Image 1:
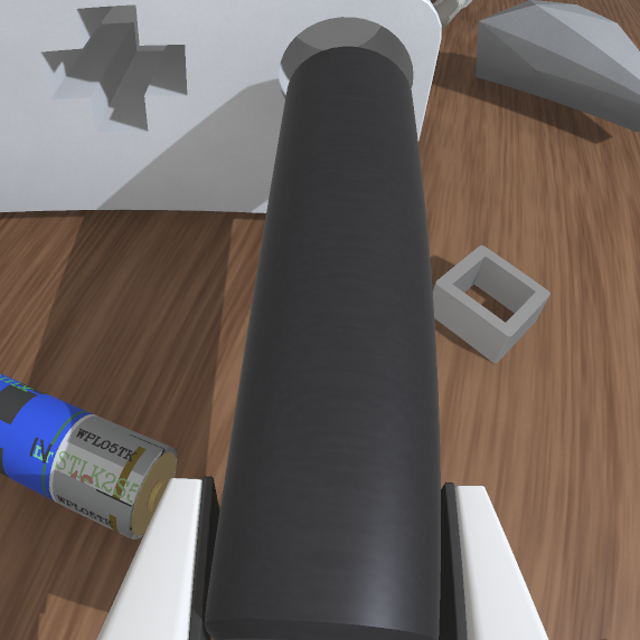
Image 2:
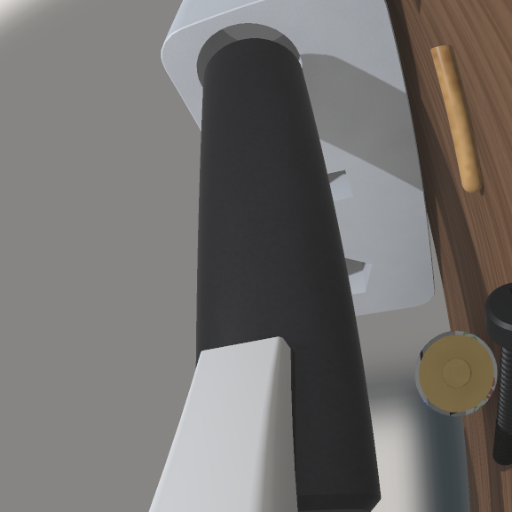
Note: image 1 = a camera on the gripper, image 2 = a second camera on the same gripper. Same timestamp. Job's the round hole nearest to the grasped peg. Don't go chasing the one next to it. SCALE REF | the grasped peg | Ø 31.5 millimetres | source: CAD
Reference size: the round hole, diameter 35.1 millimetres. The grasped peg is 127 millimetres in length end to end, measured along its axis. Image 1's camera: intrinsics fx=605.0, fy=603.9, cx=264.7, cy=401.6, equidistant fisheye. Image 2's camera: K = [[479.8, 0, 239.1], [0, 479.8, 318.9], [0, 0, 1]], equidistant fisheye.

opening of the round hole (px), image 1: (346, 77)
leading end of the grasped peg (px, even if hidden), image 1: (349, 96)
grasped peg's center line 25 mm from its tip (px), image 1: (348, 153)
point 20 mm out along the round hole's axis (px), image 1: (352, 113)
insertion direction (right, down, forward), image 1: [0.04, -0.84, 0.55]
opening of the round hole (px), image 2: (249, 69)
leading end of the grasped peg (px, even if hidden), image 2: (253, 77)
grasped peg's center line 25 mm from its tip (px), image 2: (257, 123)
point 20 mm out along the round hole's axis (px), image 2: (246, 100)
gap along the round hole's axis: 8 mm
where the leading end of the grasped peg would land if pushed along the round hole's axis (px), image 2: (254, 67)
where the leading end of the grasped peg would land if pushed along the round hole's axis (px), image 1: (347, 83)

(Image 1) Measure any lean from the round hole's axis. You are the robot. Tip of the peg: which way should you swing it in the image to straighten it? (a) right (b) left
b

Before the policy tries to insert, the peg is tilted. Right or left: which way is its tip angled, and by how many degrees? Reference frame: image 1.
Right, 4.8 degrees

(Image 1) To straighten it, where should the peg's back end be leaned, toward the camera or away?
It should be leaned toward the camera.

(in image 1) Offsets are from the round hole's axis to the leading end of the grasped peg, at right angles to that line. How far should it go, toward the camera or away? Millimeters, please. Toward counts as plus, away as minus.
+2 mm

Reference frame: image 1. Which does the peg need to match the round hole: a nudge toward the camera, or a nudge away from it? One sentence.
It needs a nudge toward the camera.
